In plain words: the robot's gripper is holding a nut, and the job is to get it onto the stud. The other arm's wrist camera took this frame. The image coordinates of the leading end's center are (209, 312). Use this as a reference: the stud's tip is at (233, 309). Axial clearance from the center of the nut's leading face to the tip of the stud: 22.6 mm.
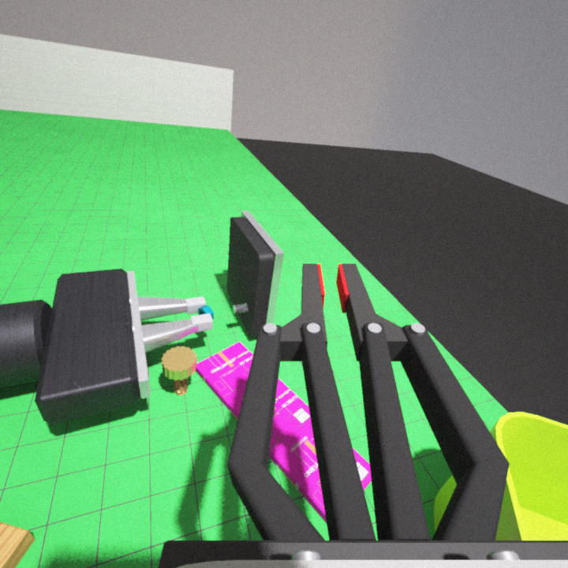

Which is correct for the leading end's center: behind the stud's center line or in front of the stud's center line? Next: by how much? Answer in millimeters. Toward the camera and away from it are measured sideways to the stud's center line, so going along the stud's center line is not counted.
Unclear from this view: probably between 16.0 mm in front and 1.0 mm in front. A closer look or another angle would help.

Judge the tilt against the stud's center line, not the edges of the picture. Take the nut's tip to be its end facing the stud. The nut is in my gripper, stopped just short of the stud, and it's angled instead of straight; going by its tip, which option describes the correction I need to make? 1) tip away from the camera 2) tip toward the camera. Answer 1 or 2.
2

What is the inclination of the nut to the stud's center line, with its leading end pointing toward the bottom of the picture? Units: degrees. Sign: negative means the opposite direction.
-17

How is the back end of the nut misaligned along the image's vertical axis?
Tilted down
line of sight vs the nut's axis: 61°
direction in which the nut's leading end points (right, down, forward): [0.64, -0.36, 0.68]
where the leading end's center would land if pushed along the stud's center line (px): (234, 308)
